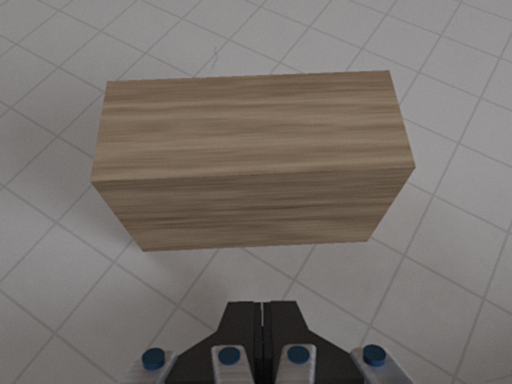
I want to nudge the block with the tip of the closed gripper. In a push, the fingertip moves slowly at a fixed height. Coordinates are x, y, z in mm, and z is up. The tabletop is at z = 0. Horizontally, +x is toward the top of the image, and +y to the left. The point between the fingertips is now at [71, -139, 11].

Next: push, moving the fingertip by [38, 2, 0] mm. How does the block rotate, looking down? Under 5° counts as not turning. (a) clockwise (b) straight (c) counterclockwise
b
